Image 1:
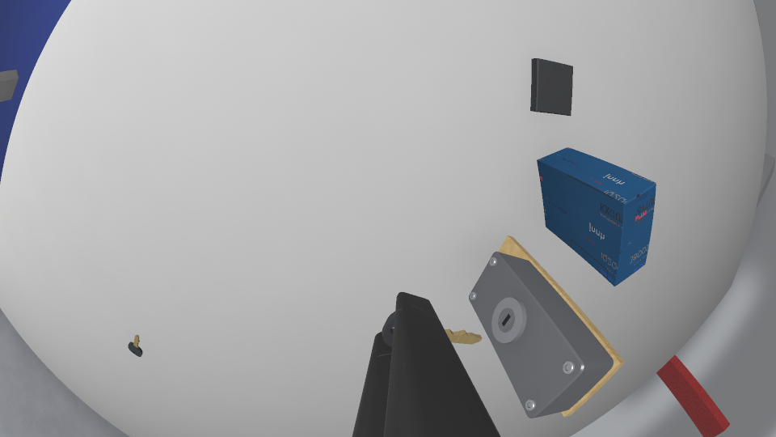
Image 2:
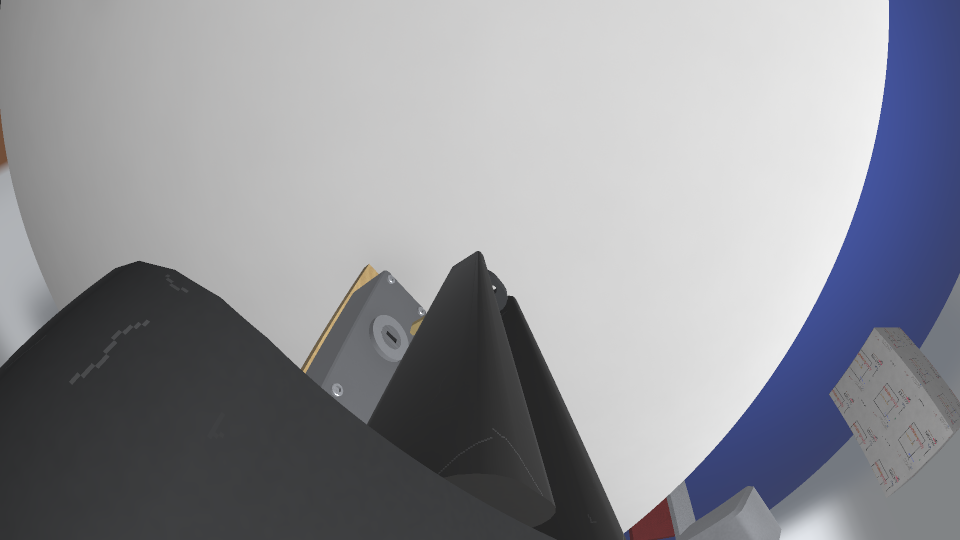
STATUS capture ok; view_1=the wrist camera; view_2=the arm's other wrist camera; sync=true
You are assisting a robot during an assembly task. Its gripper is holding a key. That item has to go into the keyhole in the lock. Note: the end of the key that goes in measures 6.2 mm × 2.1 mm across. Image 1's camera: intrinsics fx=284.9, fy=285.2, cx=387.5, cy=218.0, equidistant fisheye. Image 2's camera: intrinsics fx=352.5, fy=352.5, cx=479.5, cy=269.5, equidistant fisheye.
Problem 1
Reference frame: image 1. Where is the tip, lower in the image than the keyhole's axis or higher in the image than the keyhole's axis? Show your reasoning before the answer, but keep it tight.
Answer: Tip at (480, 338), keyhole at (506, 320)
Gap along the axis ≈ 19.3 mm
Pushed straight in, it lands at (512, 340)
Its miss has a component of 19.8 px down in the image
Scale that way ≈ 2.09 px/mm
Offset = 19.8 / 2.09 = 9.5 mm
Final answer: Lower
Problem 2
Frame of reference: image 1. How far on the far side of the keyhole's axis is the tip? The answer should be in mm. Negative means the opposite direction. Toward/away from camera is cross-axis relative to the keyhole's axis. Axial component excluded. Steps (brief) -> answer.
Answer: Image 1: tip at (480, 338), keyhole at (506, 320)
Image 2: tip at (411, 332), keyhole at (391, 337)
Let g be the gap along the axis, d the offset away from image 1's camera, and s the offset downward in image 1
s ≈ 9.4 mm
In image 1 it looks 9.7 mm out along the axis: 0.75 g + 0.66 d - 0.03 s = 9.7
In image 2 it looks 2.4 mm across the axis (down is positive): -0.92 d - 0.39 s = 2.4
Solving: g = 19.1 mm, d = -6.6 mm
Final answer: -6.6
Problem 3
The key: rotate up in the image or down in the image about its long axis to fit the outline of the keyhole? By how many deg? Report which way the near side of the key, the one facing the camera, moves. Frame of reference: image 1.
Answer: 0 deg
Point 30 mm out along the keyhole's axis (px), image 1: (454, 313)
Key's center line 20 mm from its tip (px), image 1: (440, 334)
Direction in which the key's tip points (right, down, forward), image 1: [0.93, 0.27, 0.24]
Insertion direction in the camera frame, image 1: [0.93, 0.27, 0.24]
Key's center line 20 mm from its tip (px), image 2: (449, 311)
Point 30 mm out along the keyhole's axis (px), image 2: (440, 309)
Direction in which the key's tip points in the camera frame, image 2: [-0.81, 0.48, 0.35]
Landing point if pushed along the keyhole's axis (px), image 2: (380, 349)
